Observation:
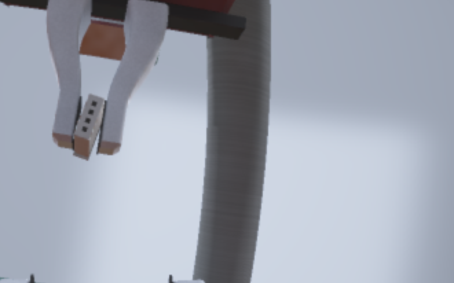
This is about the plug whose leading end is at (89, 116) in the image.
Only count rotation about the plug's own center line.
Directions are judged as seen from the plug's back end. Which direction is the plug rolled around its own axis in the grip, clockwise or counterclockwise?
counterclockwise

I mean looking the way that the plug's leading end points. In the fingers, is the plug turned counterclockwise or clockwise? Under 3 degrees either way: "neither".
counterclockwise

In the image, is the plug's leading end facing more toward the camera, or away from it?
toward
